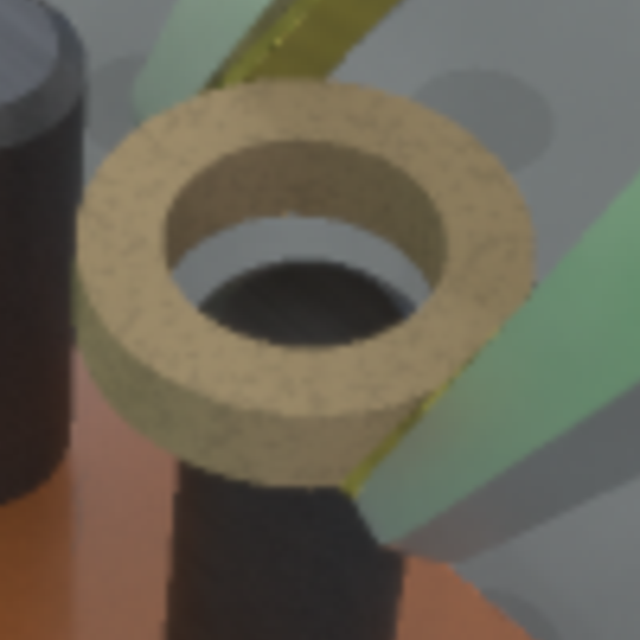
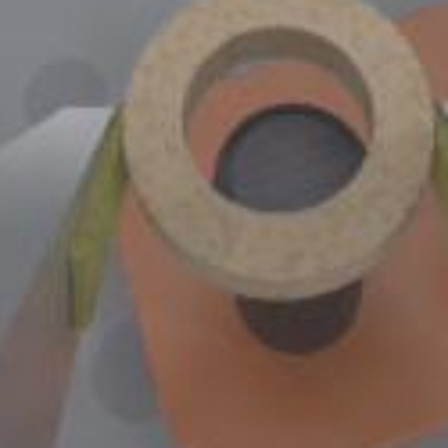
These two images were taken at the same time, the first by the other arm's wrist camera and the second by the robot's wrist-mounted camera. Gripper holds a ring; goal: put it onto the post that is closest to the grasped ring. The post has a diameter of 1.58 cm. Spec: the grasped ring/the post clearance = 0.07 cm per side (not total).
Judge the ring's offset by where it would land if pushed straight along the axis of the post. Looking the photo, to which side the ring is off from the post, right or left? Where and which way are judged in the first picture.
Left
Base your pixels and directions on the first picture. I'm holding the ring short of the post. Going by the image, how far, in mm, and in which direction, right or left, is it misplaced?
1 mm, left
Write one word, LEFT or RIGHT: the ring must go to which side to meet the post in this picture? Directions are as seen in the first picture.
RIGHT
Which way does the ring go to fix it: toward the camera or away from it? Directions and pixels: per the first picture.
Away from the camera, 2 mm.
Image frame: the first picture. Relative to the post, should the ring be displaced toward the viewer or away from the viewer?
Away from the viewer
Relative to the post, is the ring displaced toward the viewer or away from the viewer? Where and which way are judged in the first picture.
Toward the viewer
